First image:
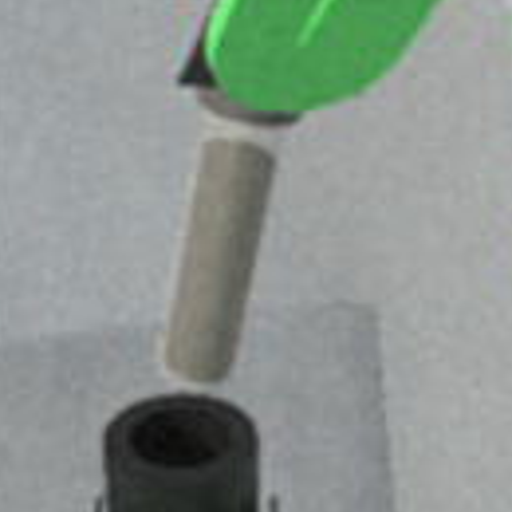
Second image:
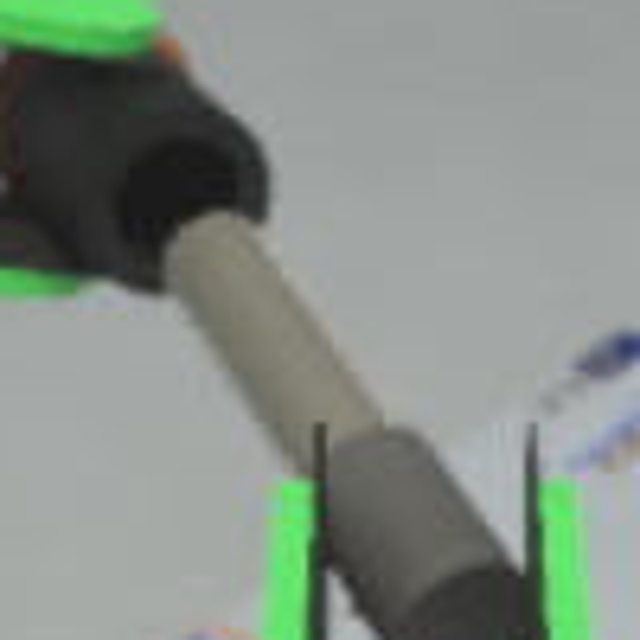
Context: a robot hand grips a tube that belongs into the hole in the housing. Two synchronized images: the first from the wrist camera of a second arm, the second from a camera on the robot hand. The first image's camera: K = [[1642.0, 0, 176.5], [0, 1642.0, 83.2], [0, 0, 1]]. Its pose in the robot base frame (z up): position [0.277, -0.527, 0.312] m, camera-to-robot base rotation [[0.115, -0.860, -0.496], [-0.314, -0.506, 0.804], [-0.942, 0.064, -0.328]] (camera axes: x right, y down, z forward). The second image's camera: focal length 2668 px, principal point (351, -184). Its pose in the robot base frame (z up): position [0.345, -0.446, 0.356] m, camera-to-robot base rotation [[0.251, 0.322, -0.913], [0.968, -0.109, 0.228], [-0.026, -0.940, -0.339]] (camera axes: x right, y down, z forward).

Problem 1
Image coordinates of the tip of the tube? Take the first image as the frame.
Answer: (195, 374)
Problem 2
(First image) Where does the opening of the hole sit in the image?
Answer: (180, 437)
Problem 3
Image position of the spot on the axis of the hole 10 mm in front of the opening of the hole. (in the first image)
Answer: (177, 349)
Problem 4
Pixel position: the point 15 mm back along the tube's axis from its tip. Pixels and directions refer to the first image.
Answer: (224, 232)
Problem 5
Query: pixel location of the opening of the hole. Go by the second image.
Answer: (177, 201)
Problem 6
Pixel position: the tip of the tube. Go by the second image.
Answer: (210, 255)
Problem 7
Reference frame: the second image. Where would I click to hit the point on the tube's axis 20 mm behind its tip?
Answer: (321, 417)
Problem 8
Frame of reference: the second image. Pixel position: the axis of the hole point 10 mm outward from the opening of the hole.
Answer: (224, 248)
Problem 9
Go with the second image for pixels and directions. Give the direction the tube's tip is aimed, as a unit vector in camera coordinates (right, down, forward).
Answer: [-0.41, -0.41, 0.81]
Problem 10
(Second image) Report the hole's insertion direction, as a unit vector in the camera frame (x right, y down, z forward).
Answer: [-0.40, -0.21, 0.89]
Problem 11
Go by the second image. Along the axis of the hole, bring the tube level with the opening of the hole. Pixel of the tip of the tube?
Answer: (179, 223)
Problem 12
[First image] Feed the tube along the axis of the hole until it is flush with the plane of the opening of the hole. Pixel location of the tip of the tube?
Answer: (197, 433)
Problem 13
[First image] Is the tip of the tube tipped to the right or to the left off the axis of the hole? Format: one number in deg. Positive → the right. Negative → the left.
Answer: -12
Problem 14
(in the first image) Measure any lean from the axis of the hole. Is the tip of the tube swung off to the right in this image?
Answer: No.
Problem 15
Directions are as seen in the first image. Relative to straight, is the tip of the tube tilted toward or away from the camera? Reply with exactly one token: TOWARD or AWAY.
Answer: TOWARD
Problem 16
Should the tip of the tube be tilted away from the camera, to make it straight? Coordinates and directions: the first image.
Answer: Yes
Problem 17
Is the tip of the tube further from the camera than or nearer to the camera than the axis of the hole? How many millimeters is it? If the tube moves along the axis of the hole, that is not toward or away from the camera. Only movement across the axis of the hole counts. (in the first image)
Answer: 1 mm further
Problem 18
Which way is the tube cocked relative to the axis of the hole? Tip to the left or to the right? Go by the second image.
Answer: Left
